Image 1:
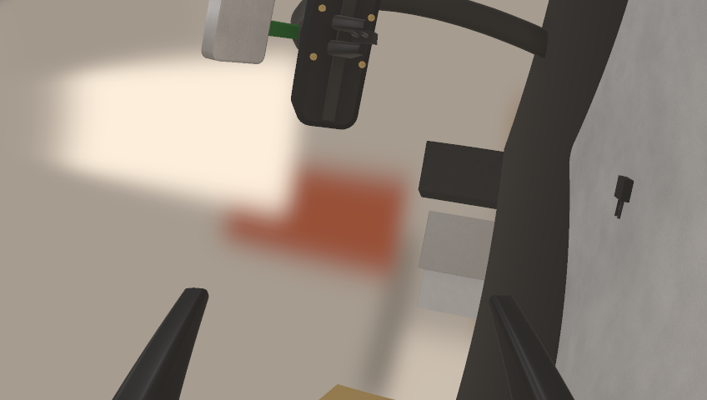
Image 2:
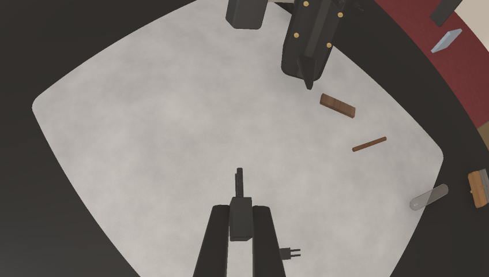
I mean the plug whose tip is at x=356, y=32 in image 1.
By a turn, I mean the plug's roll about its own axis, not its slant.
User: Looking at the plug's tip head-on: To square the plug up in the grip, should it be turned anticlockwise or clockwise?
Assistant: clockwise
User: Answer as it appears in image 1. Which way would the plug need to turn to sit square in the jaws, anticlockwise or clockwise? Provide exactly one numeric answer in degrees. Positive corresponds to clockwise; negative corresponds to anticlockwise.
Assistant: 7.4
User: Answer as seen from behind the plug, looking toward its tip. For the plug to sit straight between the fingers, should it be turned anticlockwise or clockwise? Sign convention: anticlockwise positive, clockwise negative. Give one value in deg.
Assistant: 7.4
